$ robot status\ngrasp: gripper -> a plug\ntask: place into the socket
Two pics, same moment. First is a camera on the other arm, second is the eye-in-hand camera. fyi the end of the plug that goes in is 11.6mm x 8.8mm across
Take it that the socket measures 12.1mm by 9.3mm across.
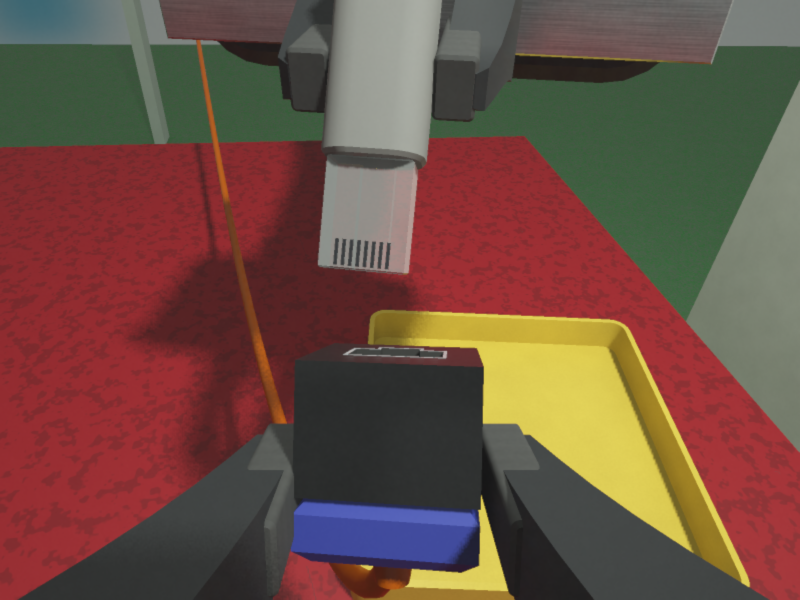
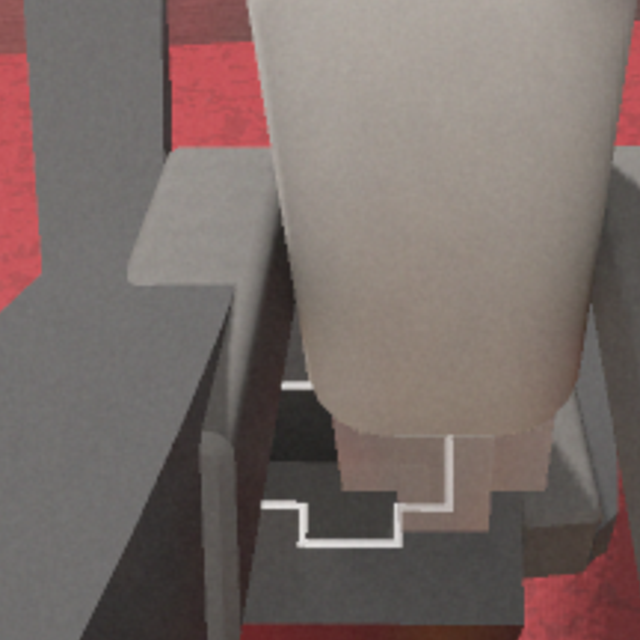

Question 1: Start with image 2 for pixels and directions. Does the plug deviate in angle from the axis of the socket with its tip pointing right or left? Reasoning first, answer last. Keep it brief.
Tip at (443, 434)
30 mm back along its center line: (443, 190)
If it were straight, that would be at (493, 209)
The difference has a component of 52.6 px left
At about 22.38 px/mm, that's 52.6 / 22.38 = 2.4 mm
Its tail end leans asin(2.4 / 30) = 5° that way, so its tip points right
Answer: right

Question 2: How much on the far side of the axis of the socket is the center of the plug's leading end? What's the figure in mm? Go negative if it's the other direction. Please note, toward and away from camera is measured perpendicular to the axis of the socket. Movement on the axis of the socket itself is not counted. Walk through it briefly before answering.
Image 2: tip at (443, 434), socket at (352, 445)
Image 1: tip at (364, 270), socket at (397, 353)
Let g be the gap along the axis, d the offset away from image 2's camera, and s the offset to the right in image 2
s ≈ 5.5 mm
In image 2 it looks 1.0 mm out along the axis: 0.31 g + 0.95 d - 0.07 s = 1.0
In image 1 it looks 11.2 mm out along the axis: 0.99 g - 0.11 d + 0.03 s = 11.2
Solving: g = 10.9 mm, d = -2.1 mm
Answer: -2.1

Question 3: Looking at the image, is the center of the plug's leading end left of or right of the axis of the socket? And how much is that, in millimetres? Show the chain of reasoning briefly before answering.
Tip at (443, 434), socket at (352, 445)
Gap along the axis ≈ 10.9 mm
Pushed straight in, it lands at (431, 491)
Its miss has a component of 84.9 px right
Scale that way ≈ 15.57 px/mm
Offset = 84.9 / 15.57 = 5.5 mm
Answer: 5.5 mm right

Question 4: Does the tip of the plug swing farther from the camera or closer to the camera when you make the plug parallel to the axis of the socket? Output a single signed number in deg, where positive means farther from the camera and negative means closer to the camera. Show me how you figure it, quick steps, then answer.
If it were straight, the plug would be seen about 19° from end-on
It's seen about 20° from end-on
Its tail end leans 20 - 19 = 1° farther from the camera, so its tip points closer to the camera
Answer: +1
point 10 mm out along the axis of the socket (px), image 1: (399, 277)
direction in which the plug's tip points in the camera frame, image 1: [-0.09, 0.99, 0.05]
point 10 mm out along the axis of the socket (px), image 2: (357, 390)
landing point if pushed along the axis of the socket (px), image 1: (362, 349)
